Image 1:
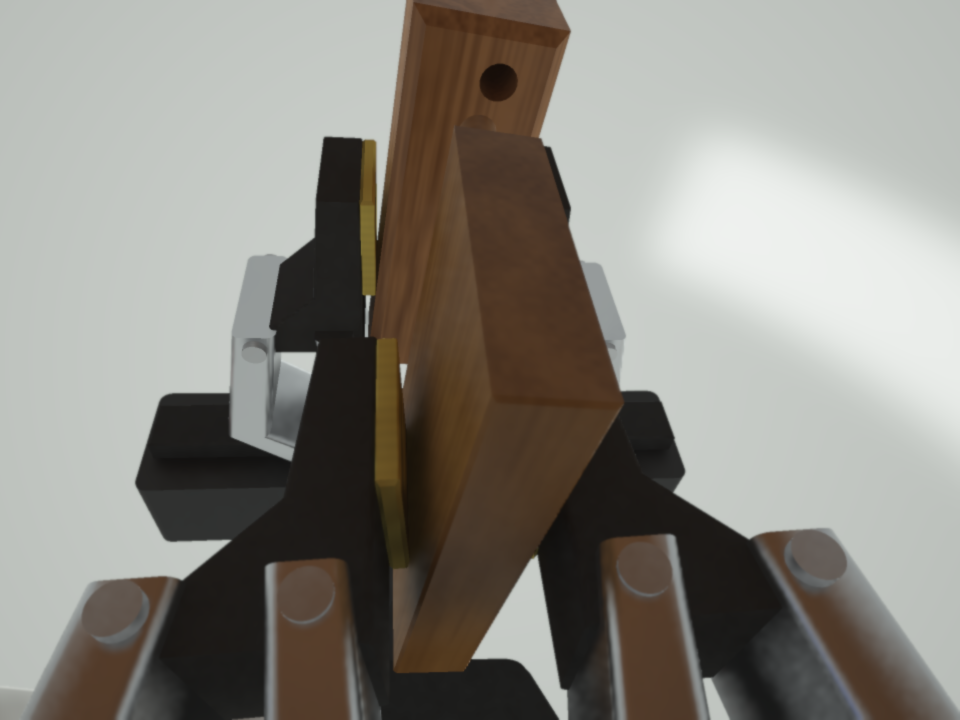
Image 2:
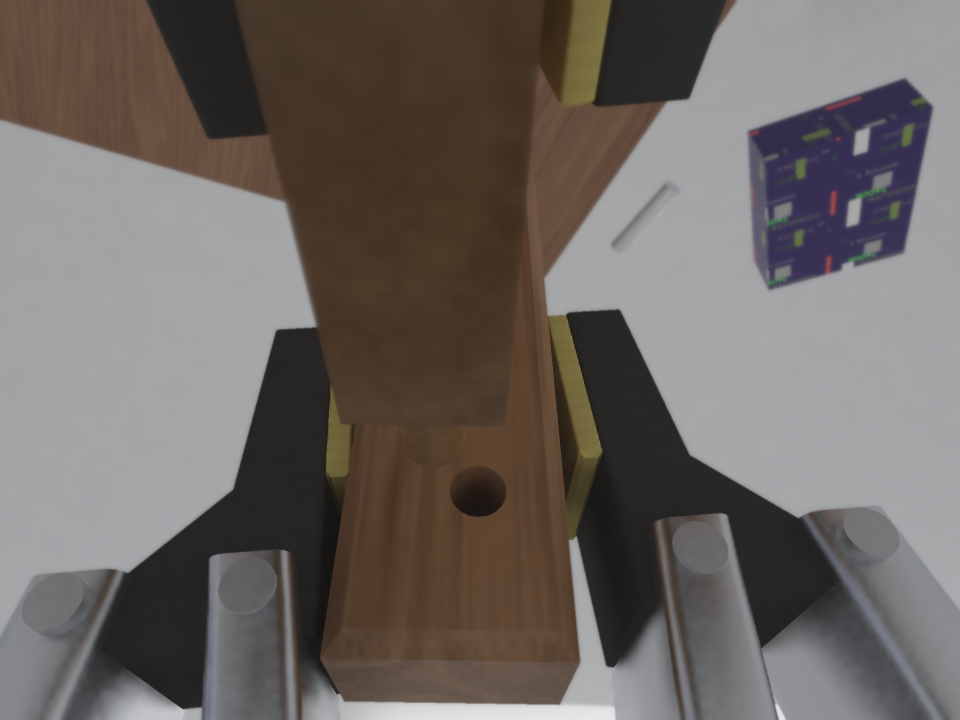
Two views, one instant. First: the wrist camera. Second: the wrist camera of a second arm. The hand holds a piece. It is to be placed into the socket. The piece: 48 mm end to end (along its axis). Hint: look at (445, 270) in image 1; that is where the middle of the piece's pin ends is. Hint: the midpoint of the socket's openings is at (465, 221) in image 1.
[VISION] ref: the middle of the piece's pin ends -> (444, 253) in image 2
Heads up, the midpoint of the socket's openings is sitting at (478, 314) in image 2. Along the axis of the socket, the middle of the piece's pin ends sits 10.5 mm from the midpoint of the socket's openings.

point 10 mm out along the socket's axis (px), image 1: (471, 261)
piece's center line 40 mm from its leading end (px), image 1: (467, 509)
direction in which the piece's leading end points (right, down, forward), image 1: [-0.08, -0.74, 0.67]
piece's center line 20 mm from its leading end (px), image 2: (439, 51)
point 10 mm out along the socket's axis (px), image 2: (480, 245)
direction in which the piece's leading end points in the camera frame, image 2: [-0.01, 0.65, 0.76]
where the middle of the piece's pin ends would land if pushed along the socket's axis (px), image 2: (446, 325)
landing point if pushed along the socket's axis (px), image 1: (441, 227)
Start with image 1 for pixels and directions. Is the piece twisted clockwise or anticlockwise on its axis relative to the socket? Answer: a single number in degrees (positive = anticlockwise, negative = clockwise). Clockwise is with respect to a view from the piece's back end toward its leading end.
0
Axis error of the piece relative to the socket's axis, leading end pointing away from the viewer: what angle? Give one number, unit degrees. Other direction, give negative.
0
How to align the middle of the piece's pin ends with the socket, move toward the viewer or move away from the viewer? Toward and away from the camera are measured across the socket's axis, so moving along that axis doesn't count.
toward
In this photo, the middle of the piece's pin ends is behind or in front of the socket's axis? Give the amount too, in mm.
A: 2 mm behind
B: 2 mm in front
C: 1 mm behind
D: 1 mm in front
C
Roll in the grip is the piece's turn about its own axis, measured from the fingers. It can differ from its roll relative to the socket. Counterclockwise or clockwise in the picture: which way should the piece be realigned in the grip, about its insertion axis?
counterclockwise
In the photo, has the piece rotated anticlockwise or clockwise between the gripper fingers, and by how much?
It has rotated 11° clockwise between the fingers.
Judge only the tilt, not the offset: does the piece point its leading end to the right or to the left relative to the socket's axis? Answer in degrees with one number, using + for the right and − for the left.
0
